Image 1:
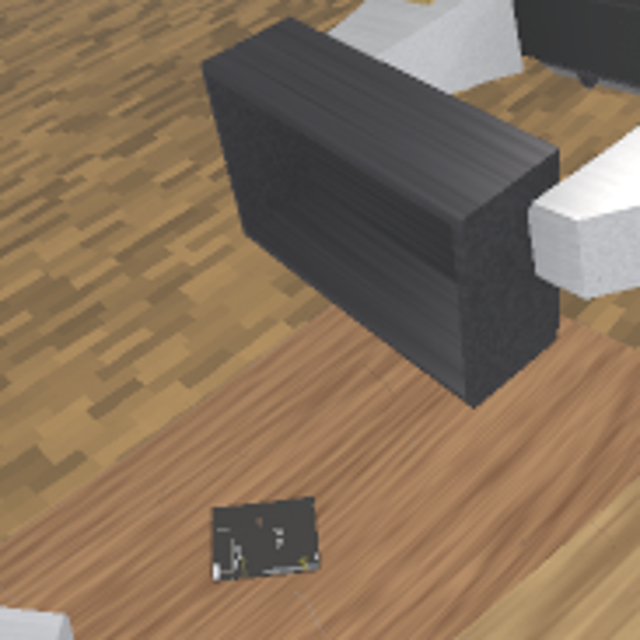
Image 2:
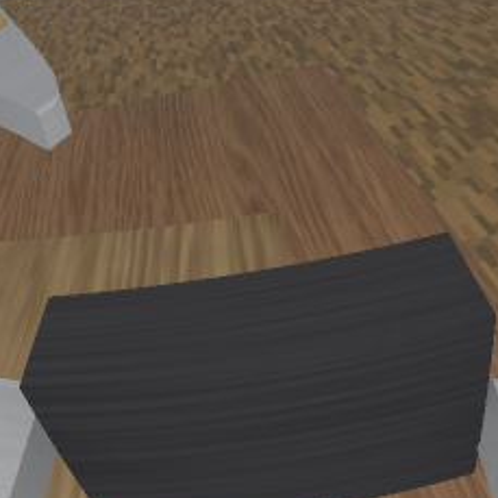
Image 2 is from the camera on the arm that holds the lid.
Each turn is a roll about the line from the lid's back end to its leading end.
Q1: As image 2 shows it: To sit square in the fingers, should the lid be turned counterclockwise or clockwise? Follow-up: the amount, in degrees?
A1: Clockwise, 10.6 degrees
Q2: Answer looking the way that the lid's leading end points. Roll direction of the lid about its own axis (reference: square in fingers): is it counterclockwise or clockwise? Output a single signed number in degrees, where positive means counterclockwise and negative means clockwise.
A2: 10.6
